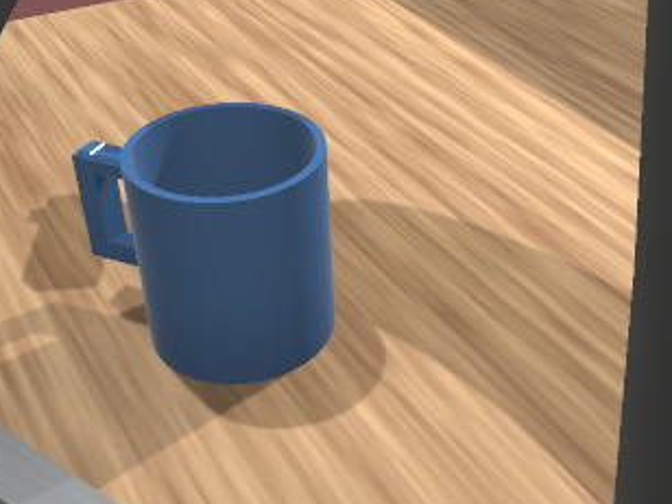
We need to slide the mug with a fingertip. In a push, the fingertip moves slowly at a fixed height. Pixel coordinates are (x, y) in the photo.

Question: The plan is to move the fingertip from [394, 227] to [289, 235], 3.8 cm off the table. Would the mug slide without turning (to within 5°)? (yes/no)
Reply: yes
